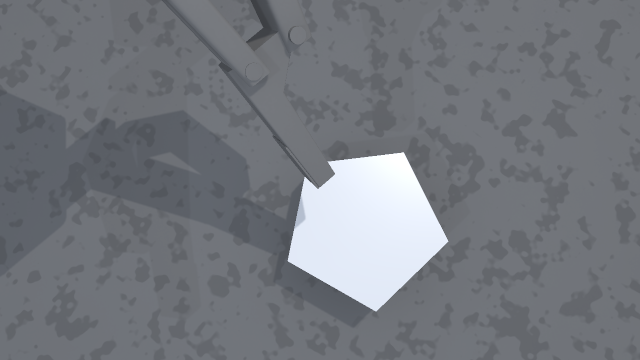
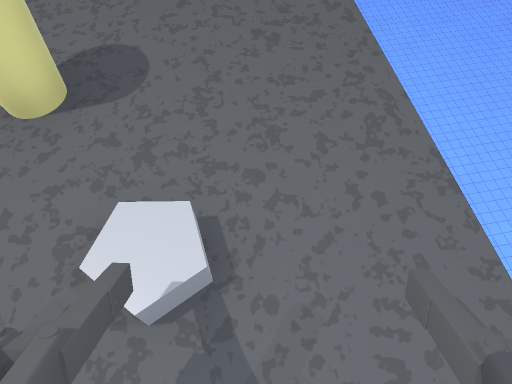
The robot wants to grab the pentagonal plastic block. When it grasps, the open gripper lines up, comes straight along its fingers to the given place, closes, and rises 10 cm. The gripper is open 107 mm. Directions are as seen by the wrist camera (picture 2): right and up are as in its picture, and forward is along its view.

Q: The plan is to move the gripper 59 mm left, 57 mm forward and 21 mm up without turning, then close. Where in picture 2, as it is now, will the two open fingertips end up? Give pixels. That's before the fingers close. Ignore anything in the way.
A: [61, 213] and [254, 216]

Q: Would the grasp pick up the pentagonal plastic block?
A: Yes.

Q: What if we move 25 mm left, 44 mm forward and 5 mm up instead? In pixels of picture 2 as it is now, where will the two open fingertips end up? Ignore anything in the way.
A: [112, 246] and [319, 250]

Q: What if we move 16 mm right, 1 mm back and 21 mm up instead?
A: [170, 224] and [449, 228]

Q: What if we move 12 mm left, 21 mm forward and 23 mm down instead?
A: [121, 316] and [359, 322]

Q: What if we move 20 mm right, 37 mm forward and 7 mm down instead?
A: [197, 272] and [414, 276]

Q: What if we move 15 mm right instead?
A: [169, 277] and [445, 283]

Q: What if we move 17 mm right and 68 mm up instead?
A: [175, 103] and [452, 104]

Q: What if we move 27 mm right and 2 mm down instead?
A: [199, 281] and [476, 287]
